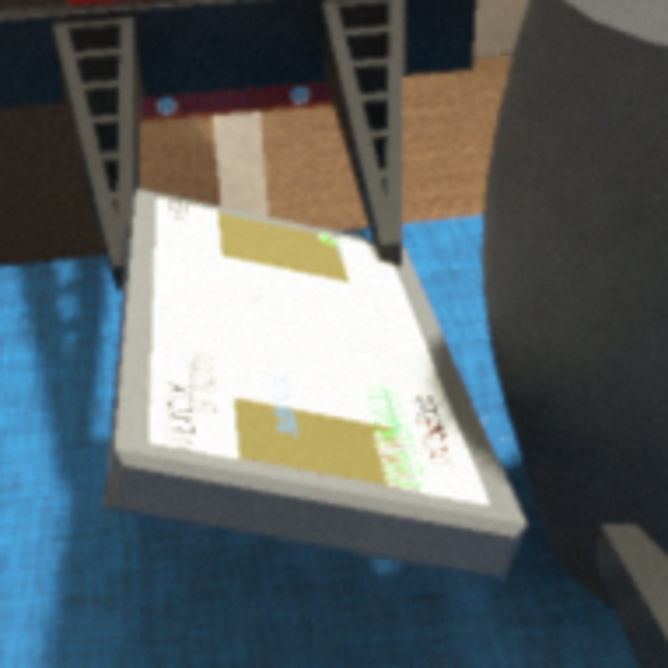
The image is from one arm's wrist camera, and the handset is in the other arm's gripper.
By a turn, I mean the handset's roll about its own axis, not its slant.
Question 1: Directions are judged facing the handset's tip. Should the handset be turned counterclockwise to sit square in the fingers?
Yes
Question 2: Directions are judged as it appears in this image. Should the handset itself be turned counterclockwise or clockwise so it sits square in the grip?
Counterclockwise
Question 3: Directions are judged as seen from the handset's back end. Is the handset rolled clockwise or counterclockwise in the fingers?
Counterclockwise
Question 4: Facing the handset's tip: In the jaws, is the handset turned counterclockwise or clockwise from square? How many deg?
17 deg clockwise
